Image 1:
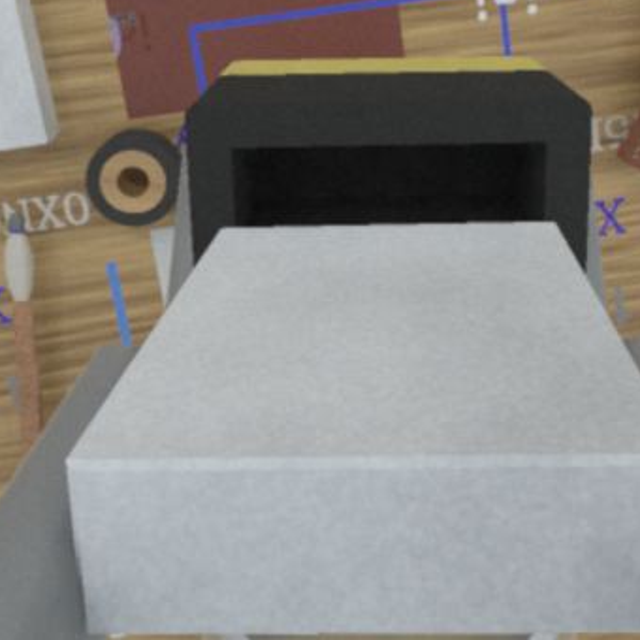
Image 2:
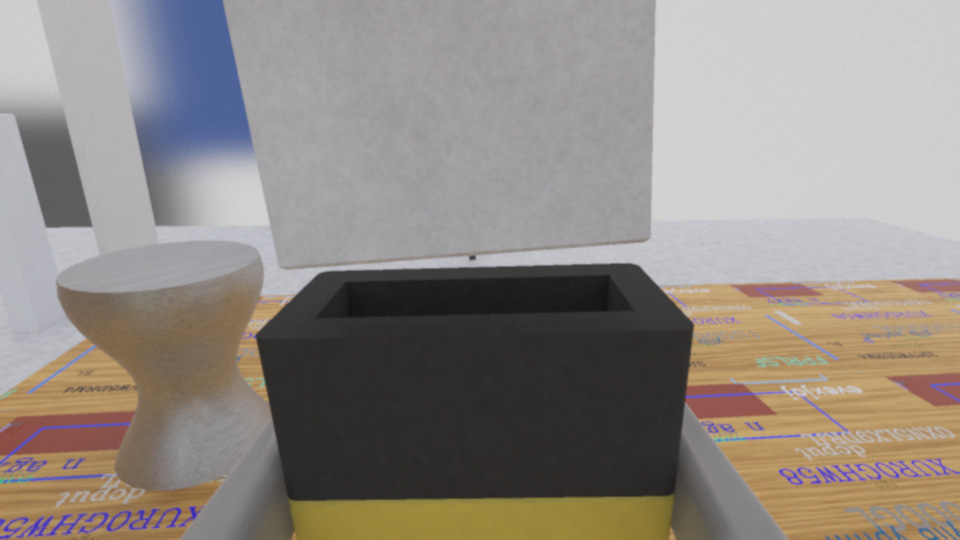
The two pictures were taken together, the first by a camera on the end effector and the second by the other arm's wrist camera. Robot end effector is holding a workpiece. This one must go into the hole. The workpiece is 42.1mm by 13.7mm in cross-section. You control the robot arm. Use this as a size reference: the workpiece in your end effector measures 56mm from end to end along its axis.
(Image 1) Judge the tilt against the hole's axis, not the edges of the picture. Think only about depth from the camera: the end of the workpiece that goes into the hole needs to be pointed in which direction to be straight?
Toward the camera
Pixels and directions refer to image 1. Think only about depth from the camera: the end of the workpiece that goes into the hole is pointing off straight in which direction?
Away from the camera
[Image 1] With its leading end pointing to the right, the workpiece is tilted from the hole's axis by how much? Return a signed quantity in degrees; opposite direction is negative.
3
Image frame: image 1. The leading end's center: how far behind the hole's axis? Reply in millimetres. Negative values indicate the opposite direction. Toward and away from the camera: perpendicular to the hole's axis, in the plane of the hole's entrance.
7.5
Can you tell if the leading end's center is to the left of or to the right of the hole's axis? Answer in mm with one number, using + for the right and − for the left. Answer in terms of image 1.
-1.2
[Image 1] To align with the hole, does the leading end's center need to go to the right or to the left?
right
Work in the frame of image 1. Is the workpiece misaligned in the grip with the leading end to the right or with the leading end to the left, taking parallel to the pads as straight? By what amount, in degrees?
0°
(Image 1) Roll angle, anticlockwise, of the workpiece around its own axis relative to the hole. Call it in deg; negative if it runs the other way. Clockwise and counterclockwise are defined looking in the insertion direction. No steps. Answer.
1
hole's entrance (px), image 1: (390, 196)
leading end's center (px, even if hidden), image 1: (388, 275)
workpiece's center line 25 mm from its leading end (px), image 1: (384, 359)
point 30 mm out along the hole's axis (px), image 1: (399, 277)
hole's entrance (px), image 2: (474, 294)
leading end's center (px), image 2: (465, 243)
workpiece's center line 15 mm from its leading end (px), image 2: (453, 119)
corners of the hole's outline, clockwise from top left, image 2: (344, 281), (609, 275), (634, 310), (314, 318)
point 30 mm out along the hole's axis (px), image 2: (466, 76)
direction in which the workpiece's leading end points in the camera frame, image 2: [0.08, 0.95, 0.29]
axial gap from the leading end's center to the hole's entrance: 10.0 mm
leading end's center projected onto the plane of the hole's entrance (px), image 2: (468, 315)
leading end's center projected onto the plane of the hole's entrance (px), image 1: (386, 248)
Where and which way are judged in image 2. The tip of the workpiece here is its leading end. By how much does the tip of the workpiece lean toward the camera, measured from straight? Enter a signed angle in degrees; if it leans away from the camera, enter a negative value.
2°
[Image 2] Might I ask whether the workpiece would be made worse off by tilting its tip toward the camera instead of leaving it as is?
Yes
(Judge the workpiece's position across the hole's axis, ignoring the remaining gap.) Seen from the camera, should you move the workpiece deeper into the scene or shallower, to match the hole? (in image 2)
Deeper
